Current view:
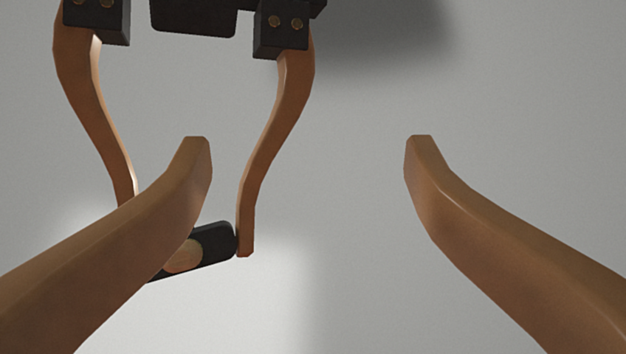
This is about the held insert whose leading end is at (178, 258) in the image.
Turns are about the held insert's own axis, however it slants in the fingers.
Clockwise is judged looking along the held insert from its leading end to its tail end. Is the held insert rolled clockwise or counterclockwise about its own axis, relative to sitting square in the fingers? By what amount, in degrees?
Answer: Counterclockwise, 16°

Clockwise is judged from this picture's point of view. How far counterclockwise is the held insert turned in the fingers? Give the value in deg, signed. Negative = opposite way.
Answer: 16
